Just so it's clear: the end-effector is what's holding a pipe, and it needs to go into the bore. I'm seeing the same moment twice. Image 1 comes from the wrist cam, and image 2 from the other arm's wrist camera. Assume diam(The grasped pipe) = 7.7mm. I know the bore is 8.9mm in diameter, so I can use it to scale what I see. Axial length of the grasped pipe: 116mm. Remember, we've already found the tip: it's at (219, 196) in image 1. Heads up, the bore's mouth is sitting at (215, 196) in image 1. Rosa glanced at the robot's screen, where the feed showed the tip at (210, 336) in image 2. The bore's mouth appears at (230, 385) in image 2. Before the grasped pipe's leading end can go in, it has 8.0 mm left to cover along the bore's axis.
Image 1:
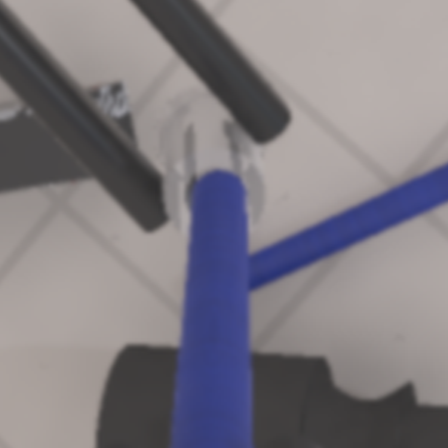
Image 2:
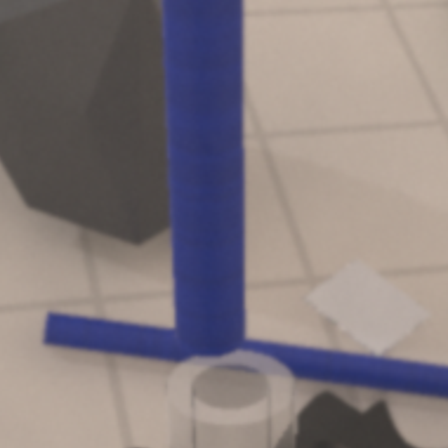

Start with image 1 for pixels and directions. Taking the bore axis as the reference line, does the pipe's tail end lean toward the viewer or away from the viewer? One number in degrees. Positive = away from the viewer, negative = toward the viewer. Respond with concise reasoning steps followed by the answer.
Tip at (219, 196)
50 mm back along its center line: (215, 322)
If it were straight, that would be at (233, 341)
The difference has a component of 20.1 px toward the viewer
At about 8.15 px/mm, that's 20.1 / 8.15 = 2.5 mm
Its tail end leans asin(2.5 / 50) = 3° that way, so its tip points away from the viewer
=> -3
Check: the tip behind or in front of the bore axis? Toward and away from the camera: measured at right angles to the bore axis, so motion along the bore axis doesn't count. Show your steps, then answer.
Image 1: tip at (219, 196), bore at (215, 196)
Image 2: tip at (210, 336), bore at (230, 385)
Let g be the gap along the axis, d the offset away from image 1's camera, and s the offset to the right in image 1
s ≈ 0.6 mm
In image 1 it looks 0.0 mm out along the axis: 0.33 g + 0.94 d = 0.0
In image 2 it looks 5.4 mm out along the axis: 0.82 g + 0.48 d + 0.31 s = 5.4
Solving: g = 8.0 mm, d = -2.8 mm
=> in front
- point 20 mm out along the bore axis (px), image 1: (219, 246)
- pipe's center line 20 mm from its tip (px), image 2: (206, 176)
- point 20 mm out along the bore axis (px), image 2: (227, 230)
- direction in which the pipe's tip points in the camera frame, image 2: [0.03, 0.86, 0.51]
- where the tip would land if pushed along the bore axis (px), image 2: (212, 396)
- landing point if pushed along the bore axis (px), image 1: (218, 177)
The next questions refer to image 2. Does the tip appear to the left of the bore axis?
yes
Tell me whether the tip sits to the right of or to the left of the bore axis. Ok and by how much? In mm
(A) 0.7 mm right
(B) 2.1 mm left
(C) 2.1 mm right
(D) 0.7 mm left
B
